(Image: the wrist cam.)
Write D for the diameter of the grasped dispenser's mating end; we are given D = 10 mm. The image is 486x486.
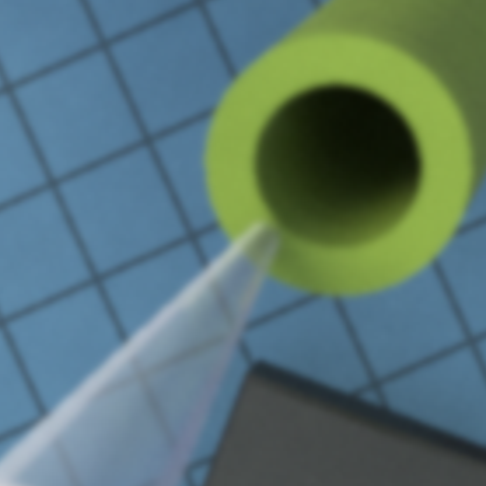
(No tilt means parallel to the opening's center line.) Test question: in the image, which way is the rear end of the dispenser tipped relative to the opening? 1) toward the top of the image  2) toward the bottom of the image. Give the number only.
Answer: 2
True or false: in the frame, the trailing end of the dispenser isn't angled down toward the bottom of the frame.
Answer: False
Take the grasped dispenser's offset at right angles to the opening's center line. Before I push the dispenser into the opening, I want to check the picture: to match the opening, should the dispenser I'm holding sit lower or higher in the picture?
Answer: higher
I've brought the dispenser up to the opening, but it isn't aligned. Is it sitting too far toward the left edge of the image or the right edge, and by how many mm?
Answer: The left edge, 4.8 mm
